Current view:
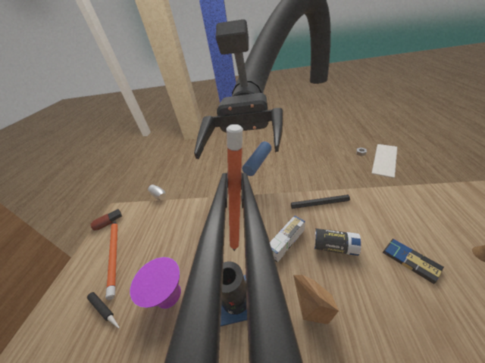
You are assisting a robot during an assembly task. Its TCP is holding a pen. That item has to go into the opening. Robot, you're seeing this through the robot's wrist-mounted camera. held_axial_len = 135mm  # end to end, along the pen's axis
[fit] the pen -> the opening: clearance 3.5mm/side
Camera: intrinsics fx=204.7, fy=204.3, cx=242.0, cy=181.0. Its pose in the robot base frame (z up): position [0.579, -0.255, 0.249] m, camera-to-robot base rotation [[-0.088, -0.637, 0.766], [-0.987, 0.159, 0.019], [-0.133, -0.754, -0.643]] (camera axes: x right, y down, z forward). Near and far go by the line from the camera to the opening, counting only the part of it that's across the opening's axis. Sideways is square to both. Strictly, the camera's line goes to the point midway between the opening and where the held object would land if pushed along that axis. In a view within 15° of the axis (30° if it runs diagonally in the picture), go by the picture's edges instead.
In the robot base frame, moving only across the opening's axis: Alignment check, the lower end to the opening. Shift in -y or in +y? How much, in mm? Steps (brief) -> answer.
Move right ≈ -14.2 mm, along [0.26, -0.97, 0.00]
Move away from the camera ≈ -19.0 mm, along [0.97, 0.26, 0.00]
y: -14.2 × -0.97 + -19.0 × 0.26 = 8.8 mm
So: 8.8 mm +y

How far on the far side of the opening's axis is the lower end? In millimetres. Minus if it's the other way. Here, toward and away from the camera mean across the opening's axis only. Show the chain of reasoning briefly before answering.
Lower end at [234, 250], opening at [227, 276]
Gap along the axis ≈ 5.4 mm
Pushed straight in, it lands at [235, 253]
Its miss has a component of 17.6 px away from the camera
Scale that way ≈ 0.93 px/mm
Offset = 17.6 / 0.93 = 18.9 mm
So: 18.9

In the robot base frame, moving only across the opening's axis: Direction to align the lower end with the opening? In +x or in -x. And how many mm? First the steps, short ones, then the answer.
Move right ≈ -14.2 mm, along [0.26, -0.97, 0.00]
Move away from the camera ≈ -19.0 mm, along [0.97, 0.26, 0.00]
x: -14.2 × 0.26 + -19.0 × 0.97 = -22.1 mm
So: 22.1 mm -x

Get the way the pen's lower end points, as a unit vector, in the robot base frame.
[0.02, 0.16, -0.99]

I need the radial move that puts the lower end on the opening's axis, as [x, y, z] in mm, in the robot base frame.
[-22.0, 8.8, 0.0]

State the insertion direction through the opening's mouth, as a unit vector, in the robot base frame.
[0.00, 0.00, -1.00]

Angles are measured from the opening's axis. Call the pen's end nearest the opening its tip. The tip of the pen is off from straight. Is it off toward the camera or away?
away

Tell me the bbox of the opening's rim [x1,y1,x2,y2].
[218, 267, 235, 284]

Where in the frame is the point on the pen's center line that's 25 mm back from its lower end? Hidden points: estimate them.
[234, 236]

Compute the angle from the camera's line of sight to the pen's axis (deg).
31

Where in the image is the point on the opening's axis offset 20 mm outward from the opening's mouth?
[223, 265]

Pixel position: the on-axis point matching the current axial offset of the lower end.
[226, 273]
